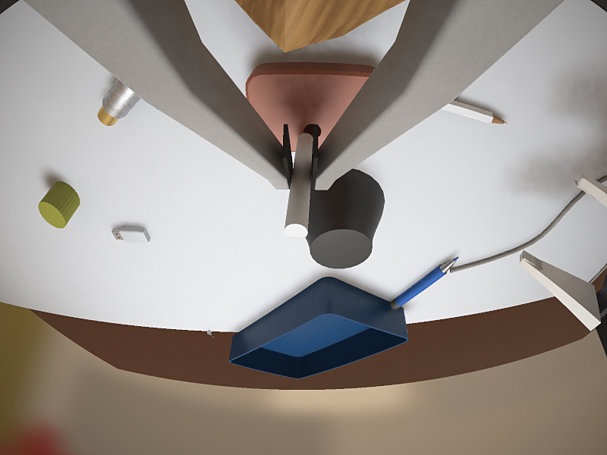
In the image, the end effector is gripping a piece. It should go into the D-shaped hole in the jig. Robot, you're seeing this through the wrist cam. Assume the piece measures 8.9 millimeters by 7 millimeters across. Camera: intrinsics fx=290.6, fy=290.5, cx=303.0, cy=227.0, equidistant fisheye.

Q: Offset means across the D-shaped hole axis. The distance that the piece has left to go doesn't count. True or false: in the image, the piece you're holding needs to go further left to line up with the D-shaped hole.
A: False

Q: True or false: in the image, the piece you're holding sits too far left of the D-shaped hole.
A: True

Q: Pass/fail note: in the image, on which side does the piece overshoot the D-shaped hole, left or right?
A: Left

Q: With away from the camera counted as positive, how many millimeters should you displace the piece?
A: -5 mm

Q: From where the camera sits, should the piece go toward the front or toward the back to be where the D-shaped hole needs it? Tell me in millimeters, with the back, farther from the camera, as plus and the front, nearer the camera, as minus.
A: -5 mm

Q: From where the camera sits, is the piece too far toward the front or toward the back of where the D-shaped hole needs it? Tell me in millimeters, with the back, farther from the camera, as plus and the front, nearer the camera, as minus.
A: +5 mm

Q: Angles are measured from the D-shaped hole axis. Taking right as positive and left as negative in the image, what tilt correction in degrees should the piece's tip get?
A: -2°
